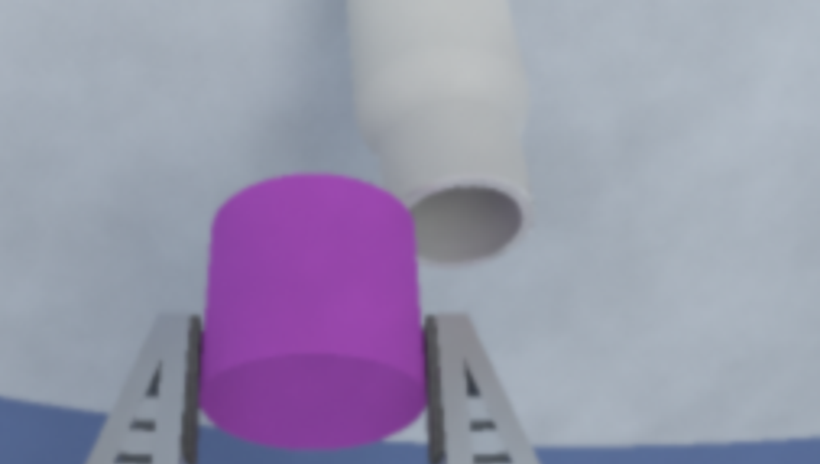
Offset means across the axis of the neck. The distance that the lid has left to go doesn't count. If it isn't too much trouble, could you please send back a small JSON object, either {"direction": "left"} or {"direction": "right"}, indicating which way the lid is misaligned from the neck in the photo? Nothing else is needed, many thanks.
{"direction": "left"}
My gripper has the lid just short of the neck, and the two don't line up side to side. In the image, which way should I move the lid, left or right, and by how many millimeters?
Right, 18.4 mm
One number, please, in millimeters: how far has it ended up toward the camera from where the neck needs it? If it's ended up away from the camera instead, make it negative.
+9.4 mm
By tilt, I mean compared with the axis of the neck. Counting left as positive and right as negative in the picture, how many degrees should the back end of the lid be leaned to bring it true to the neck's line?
-2°
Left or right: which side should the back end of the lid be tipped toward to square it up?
Right
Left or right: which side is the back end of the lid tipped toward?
Left
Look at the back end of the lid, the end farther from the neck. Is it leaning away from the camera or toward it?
Away
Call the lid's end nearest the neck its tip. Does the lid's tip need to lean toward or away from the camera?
It needs to lean away from the camera.
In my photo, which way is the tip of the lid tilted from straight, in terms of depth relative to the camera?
Toward the camera
